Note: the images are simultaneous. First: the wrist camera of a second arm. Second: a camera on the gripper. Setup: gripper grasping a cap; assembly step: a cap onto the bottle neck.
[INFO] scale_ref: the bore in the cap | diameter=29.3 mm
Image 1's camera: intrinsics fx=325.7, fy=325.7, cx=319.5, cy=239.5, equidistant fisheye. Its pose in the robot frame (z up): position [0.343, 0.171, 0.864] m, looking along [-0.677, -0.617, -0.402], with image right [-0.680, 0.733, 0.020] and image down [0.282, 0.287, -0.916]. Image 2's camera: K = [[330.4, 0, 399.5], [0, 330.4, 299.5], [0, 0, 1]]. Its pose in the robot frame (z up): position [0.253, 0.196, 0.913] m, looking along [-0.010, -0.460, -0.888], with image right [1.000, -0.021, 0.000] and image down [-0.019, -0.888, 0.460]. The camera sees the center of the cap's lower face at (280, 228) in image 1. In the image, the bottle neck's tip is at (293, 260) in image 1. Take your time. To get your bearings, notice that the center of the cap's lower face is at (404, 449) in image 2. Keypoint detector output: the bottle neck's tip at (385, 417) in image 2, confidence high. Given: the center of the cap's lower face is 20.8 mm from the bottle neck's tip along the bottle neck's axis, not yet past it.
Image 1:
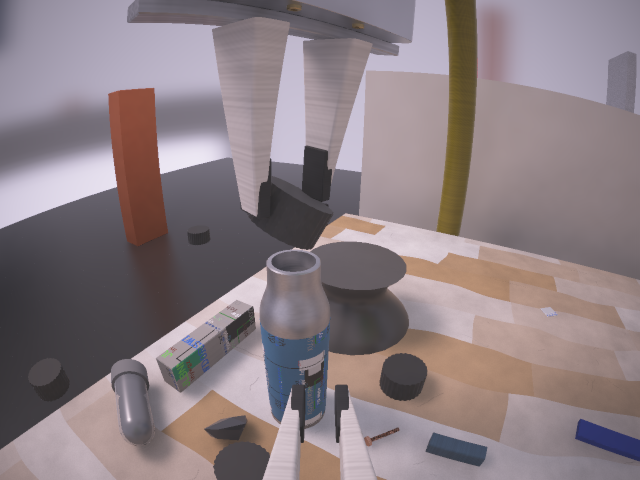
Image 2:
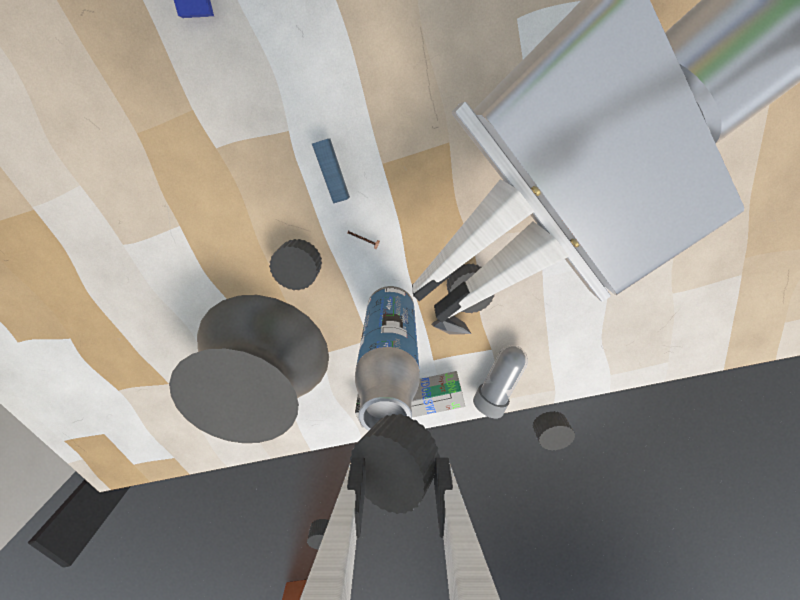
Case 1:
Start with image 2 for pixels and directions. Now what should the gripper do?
Swing the cap's tail end 25.7° right and 16.1° away from the camera, pivoting on its leading end. Shift the cap 9.6 mm left and 2.2 mm away from the camera. Then slide it straight on.
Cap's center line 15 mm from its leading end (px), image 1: (296, 200)
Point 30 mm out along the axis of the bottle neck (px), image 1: (293, 204)
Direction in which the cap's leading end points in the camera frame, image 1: [-0.50, 0.83, 0.23]
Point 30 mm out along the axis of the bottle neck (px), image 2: (382, 469)
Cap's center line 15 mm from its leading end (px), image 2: (389, 469)
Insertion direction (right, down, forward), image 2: [0.00, -0.46, 0.89]
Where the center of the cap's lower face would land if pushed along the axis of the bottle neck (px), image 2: (403, 414)
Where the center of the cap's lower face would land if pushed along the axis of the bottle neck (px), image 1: (281, 268)
